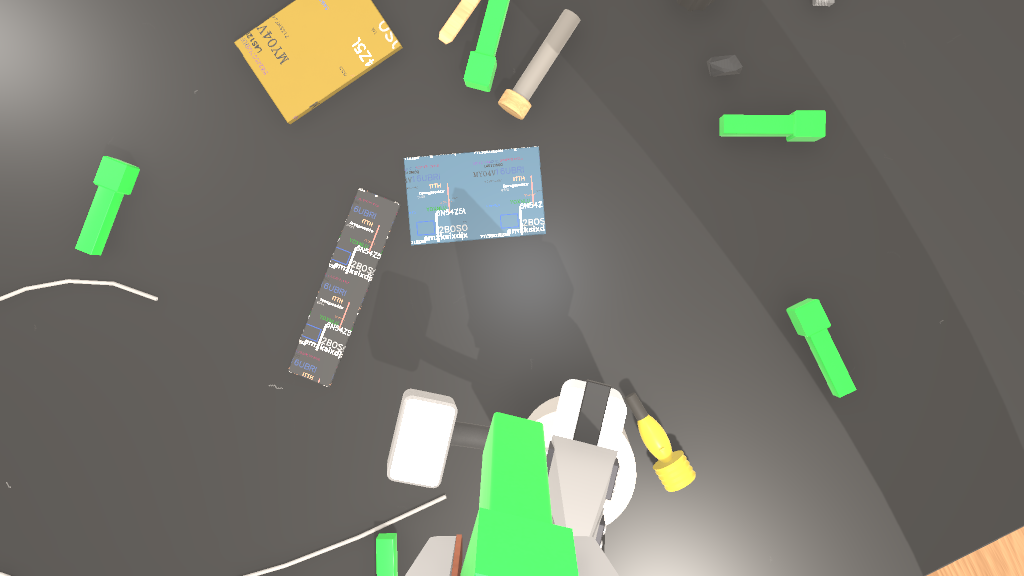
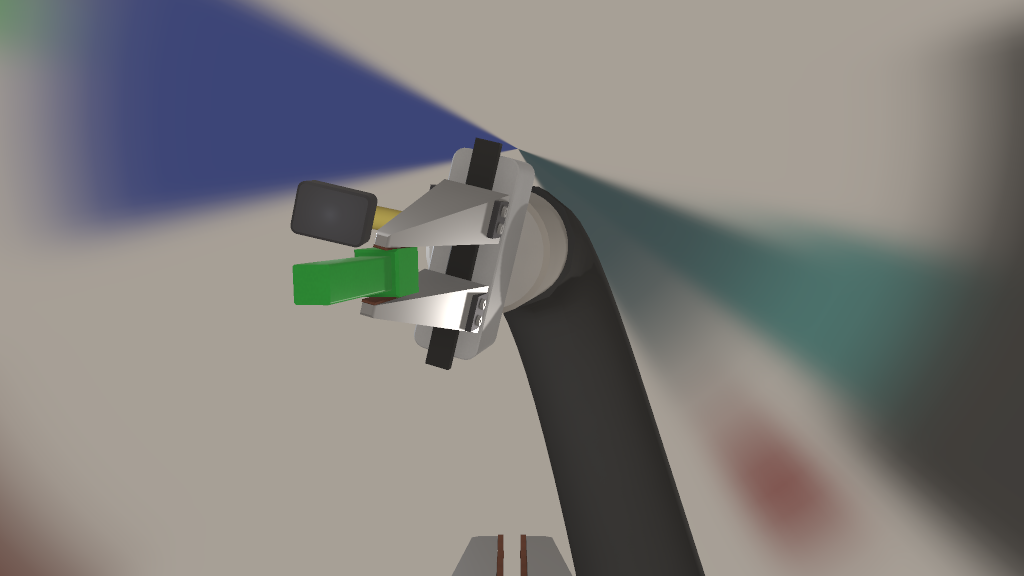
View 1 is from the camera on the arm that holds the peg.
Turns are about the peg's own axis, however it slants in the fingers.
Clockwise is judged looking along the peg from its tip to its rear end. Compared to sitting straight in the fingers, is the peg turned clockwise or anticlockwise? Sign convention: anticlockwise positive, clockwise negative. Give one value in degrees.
15

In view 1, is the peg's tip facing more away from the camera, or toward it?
away

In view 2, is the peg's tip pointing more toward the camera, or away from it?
toward
